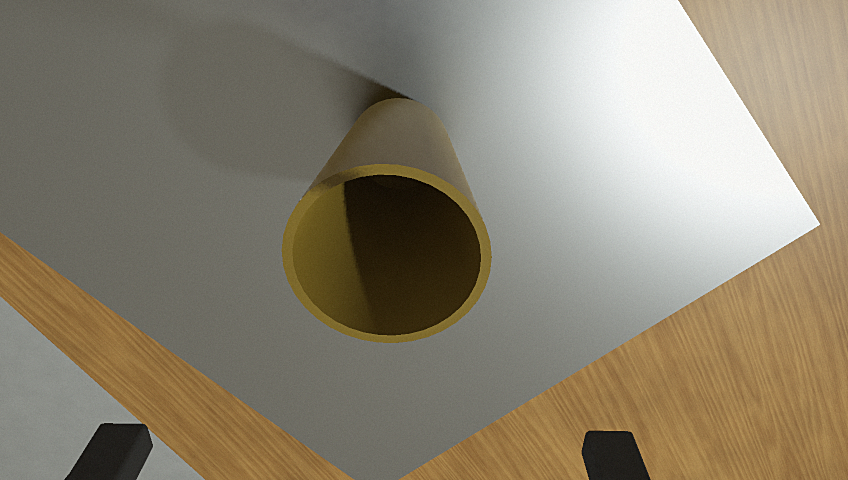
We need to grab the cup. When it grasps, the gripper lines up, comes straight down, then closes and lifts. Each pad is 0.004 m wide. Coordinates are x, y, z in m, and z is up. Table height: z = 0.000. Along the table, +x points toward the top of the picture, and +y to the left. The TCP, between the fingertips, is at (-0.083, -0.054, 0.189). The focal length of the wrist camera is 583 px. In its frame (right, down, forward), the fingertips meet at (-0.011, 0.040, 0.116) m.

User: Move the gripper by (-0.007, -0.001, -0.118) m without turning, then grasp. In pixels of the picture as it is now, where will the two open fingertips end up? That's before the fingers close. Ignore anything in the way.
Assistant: (284, 205) and (510, 209)

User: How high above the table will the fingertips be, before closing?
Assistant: 0.071 m

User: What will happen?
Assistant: It's held firmly, and lifts cleanly.

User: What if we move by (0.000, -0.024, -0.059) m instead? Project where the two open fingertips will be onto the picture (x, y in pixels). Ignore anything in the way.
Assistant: (317, 273) and (616, 278)

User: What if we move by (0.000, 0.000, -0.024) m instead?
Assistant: (192, 355) and (559, 361)
